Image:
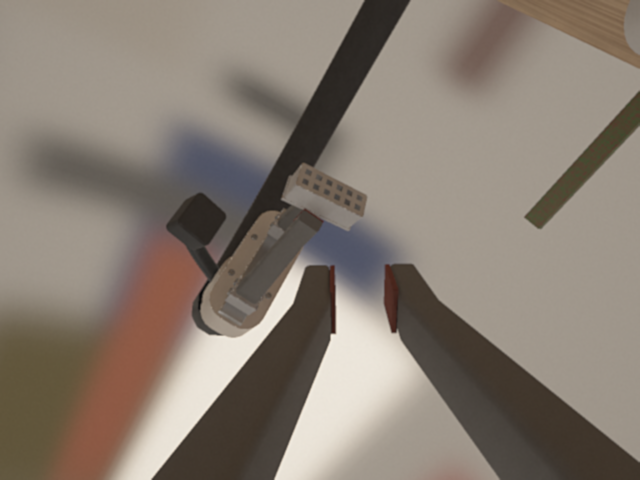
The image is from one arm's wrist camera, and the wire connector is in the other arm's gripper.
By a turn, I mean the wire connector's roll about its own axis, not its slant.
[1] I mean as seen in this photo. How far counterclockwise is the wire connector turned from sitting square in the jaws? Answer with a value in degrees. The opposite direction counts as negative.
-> 12
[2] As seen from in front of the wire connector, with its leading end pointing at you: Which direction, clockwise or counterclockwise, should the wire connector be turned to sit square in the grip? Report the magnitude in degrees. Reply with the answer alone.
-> Clockwise, 12°
